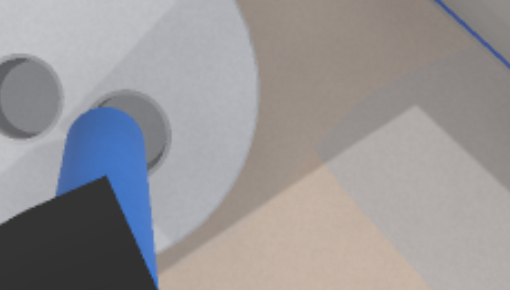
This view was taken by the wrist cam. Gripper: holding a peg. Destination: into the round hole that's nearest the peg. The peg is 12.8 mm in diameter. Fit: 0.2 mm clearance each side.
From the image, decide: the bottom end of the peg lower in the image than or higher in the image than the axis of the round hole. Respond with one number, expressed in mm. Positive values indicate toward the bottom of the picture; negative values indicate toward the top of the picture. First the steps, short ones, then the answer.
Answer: Leading end at [105, 145], round hole at [125, 135]
Gap along the axis ≈ 3.0 mm
Pushed straight in, it lands at [106, 144]
Its miss has a component of 9.1 px toward the bottom of the picture
Scale that way ≈ 6.29 px/mm
Offset = 9.1 / 6.29 = 1.4 mm
Answer: 1.4

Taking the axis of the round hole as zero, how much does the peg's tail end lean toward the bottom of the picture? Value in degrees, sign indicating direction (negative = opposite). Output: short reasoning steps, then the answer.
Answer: Leading end at [105, 145]
10 mm back along its center line: [104, 161]
If it were straight, that would be at [101, 149]
The difference has a component of 11.7 px toward the bottom of the picture
At about 6.75 px/mm, that's 11.7 / 6.75 = 1.7 mm
Its tail end leans asin(1.7 / 10) = 10° that way, so its leading end points toward the top of the picture
Answer: 10

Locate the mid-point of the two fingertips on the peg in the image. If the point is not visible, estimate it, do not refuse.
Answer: [96, 259]

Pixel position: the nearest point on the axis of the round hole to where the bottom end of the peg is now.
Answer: [125, 136]
